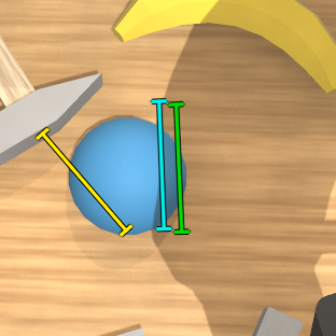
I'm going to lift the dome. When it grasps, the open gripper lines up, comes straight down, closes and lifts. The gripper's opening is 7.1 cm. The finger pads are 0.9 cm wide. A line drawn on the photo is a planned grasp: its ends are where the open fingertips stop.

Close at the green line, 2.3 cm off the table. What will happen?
A finger catches its edge, and pushes it aside.
